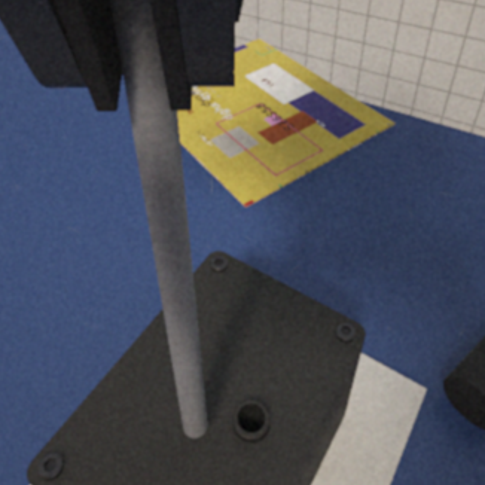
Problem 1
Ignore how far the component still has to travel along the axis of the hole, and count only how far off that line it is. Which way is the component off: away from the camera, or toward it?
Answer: toward
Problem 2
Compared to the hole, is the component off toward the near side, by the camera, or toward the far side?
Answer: Toward the near side, 1.7 mm.
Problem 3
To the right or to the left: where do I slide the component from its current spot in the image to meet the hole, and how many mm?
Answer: To the right, 14.2 mm
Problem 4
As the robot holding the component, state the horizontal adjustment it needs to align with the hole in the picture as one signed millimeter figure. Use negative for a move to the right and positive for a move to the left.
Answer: -14.2 mm
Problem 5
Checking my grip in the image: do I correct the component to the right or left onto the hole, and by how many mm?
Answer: Right, 14.2 mm
